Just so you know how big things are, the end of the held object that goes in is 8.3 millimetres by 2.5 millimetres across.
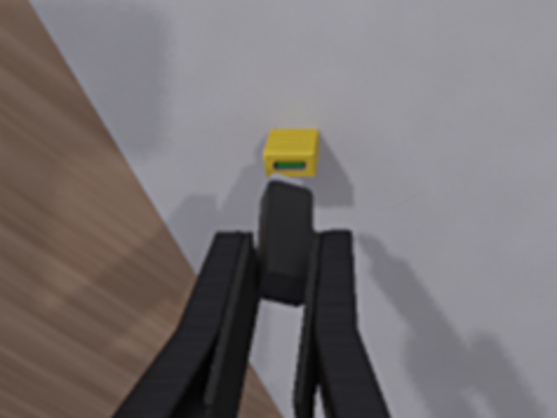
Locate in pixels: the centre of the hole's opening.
(289, 165)
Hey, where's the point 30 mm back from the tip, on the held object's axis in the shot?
(285, 260)
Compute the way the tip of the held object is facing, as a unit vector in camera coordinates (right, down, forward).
[-0.12, -0.51, 0.85]
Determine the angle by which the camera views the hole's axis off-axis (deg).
34°
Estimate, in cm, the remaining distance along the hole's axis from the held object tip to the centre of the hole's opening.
1.1 cm
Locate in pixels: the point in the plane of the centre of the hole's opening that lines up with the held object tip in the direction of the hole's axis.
(292, 154)
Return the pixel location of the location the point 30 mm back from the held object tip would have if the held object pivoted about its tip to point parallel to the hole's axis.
(269, 262)
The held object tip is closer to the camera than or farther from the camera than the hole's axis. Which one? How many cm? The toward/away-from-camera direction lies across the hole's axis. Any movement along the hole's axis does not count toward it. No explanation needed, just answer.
closer, 0.3 cm
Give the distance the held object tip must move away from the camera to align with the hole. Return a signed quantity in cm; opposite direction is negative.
0.3
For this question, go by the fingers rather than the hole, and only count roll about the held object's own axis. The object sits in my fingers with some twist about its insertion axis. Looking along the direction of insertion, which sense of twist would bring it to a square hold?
Counterclockwise
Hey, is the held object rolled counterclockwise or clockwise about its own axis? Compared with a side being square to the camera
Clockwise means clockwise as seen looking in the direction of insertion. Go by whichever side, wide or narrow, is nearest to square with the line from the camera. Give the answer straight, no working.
clockwise
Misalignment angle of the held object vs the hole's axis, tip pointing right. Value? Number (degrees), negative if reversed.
-6
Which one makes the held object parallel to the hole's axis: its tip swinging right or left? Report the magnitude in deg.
right, 6°
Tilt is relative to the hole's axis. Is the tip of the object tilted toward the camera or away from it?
away
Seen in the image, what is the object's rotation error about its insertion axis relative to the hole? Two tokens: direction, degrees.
clockwise 24
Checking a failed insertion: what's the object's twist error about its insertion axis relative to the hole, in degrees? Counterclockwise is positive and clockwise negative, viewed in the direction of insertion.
-24°
